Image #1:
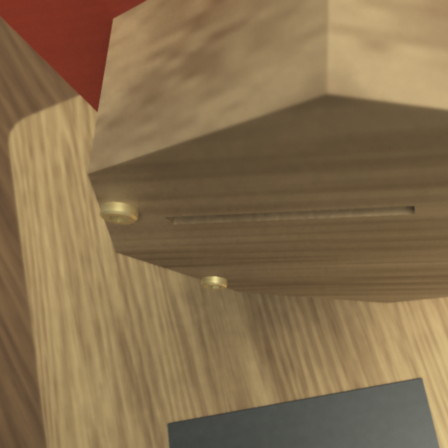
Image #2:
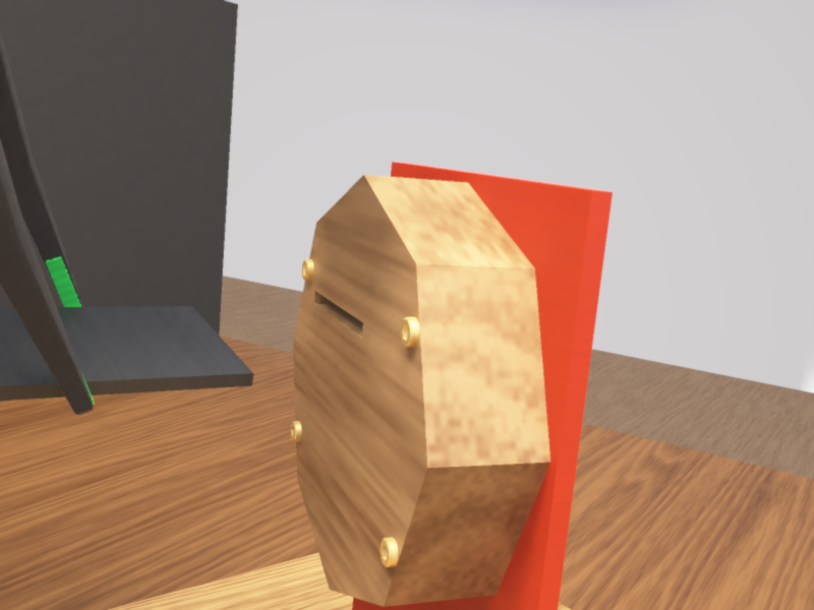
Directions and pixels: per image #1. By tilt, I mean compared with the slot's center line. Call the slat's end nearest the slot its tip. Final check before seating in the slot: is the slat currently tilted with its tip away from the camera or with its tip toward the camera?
It is tilted with its tip 3° away from the camera.
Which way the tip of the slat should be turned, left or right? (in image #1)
It should be turned to the right.
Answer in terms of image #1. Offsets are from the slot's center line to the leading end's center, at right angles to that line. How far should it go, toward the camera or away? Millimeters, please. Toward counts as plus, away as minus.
+8.6 mm
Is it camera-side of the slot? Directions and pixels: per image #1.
No.
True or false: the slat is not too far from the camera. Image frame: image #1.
False
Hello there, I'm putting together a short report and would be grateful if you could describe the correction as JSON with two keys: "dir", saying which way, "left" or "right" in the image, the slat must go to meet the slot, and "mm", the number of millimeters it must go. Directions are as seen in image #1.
{"dir": "left", "mm": 2.9}
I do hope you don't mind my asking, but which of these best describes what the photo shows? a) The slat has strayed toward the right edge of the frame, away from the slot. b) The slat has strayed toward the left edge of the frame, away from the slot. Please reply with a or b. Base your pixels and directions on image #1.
a
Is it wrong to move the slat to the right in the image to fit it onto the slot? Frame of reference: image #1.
Yes
